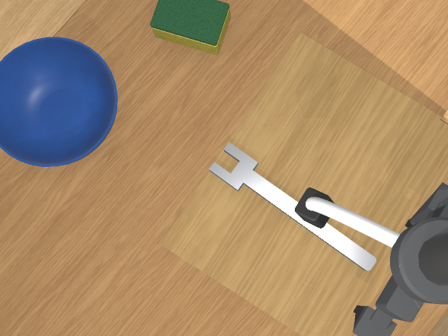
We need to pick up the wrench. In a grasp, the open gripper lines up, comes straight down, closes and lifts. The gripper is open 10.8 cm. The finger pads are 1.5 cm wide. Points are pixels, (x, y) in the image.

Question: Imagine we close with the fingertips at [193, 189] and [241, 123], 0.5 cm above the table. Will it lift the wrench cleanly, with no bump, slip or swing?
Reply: No.
